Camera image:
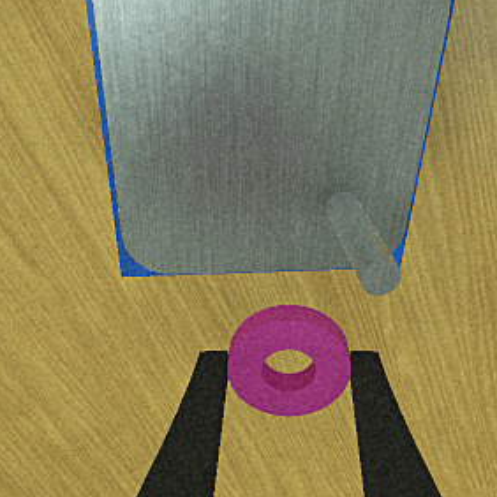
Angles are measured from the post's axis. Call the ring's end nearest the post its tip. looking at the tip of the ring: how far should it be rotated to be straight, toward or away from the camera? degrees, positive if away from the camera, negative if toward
-5.6°
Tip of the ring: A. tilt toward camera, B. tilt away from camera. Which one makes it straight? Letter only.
A
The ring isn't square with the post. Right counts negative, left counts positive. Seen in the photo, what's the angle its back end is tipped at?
7.7°
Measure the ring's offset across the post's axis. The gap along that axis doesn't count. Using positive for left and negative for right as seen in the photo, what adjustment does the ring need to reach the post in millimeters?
-23.6 mm
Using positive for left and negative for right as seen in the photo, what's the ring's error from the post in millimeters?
+23.6 mm
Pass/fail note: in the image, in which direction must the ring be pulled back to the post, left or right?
Right
